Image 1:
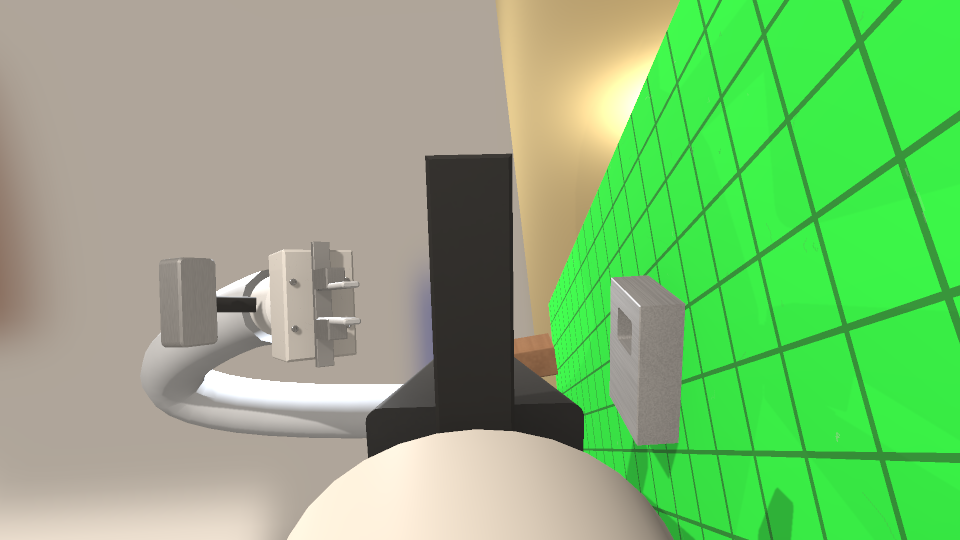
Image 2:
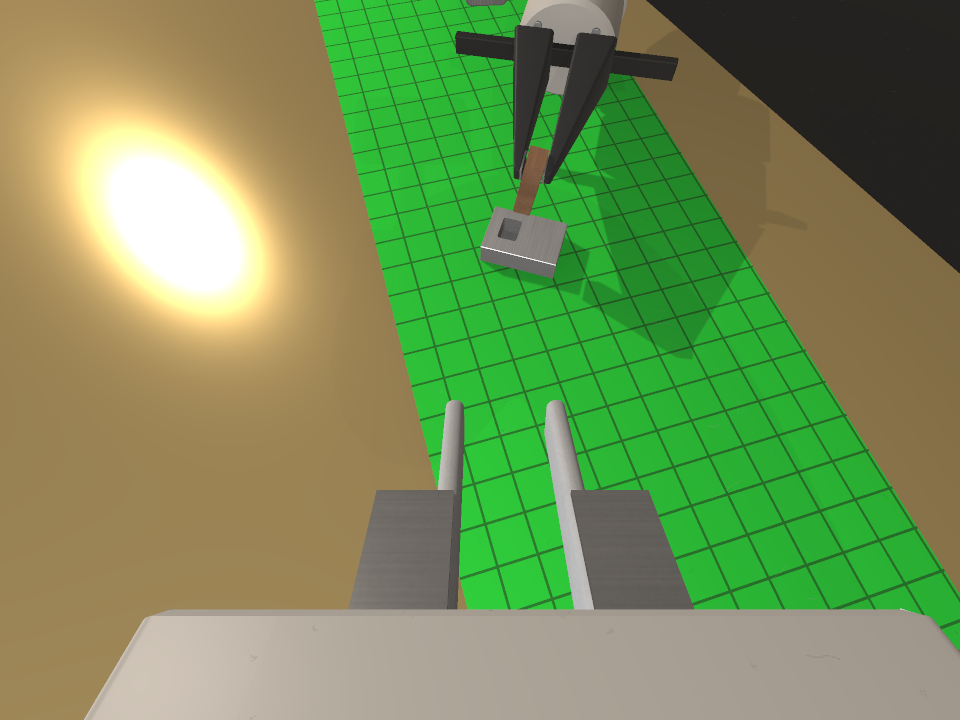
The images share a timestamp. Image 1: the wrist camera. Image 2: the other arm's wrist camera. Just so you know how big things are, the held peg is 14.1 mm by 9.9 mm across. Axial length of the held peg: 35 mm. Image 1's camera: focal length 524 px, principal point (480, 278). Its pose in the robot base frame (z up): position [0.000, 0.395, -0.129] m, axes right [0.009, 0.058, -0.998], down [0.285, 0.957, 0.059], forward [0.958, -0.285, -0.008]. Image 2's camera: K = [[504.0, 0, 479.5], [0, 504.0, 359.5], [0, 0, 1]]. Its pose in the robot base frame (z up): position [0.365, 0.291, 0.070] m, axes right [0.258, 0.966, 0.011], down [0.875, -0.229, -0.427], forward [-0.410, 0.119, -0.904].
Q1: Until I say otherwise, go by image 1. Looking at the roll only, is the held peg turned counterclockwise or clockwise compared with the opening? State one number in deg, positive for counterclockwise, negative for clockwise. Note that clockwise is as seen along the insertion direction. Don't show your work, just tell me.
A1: +3.4

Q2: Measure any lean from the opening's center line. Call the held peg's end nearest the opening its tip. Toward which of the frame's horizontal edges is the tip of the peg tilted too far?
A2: Toward the top edge

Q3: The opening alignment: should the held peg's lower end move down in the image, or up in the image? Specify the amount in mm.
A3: 6 mm up

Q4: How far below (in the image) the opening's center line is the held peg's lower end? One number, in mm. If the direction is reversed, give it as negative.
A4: +6

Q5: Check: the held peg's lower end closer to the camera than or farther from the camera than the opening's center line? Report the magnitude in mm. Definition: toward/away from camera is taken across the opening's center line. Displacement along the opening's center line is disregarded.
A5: 2 mm farther

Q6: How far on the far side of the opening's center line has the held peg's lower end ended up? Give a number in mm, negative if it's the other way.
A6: +2
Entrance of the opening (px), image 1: (624, 330)
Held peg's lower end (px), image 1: (552, 353)
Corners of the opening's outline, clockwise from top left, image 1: (617, 306), (632, 322), (631, 357), (617, 338)
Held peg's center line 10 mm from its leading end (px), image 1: (523, 358)
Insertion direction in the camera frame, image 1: [1.00, -0.06, 0.01]
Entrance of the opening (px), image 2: (509, 229)
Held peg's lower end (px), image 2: (523, 204)
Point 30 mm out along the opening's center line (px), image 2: (513, 193)
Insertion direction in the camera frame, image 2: [-0.01, 0.43, 0.90]
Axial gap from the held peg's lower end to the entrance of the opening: 24 mm
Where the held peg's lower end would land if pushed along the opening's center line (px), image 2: (519, 231)
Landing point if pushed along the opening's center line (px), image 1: (624, 348)

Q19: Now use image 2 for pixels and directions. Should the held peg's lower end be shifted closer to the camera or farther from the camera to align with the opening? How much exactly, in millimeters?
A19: 1 mm farther

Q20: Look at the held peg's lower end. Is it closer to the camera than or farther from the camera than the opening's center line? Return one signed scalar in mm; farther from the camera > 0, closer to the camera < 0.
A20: -1
